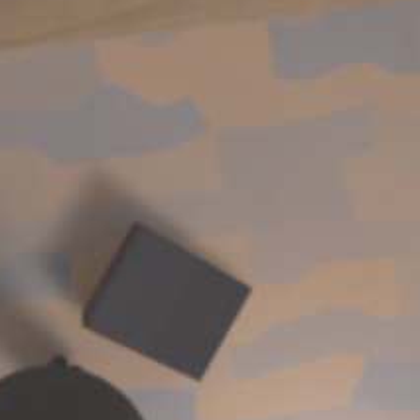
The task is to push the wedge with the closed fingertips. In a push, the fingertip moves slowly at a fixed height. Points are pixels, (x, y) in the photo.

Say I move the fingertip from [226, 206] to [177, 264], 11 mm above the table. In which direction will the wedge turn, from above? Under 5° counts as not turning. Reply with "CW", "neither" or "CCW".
neither
